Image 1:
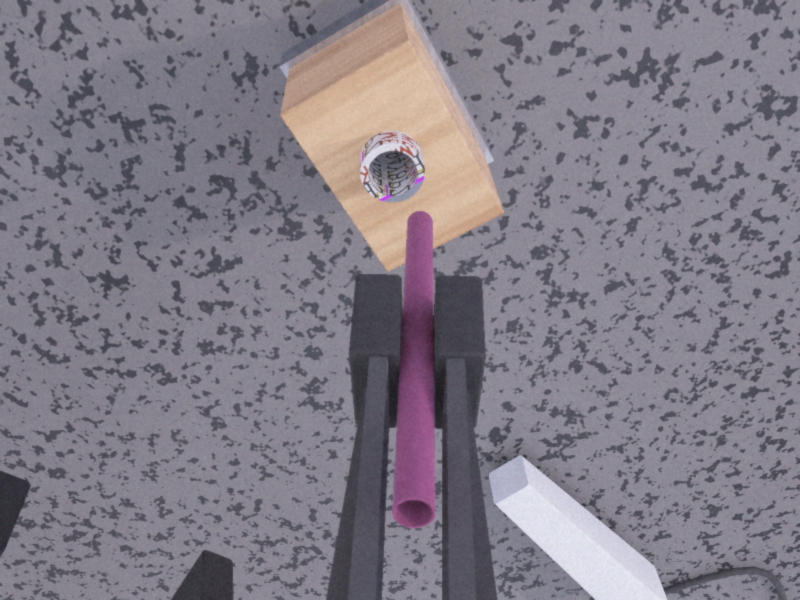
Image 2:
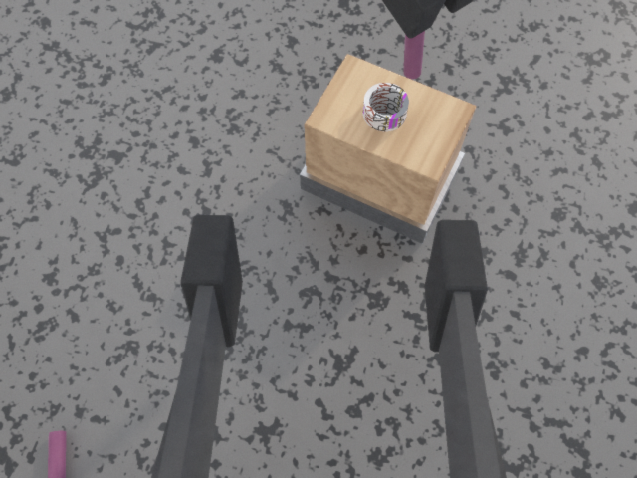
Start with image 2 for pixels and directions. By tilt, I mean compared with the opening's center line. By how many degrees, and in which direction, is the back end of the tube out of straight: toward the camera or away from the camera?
2°, toward the camera

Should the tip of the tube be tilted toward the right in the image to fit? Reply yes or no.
no

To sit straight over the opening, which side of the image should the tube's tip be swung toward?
Left

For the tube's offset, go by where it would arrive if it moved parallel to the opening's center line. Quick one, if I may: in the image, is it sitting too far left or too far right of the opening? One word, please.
right

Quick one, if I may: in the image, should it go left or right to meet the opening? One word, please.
left
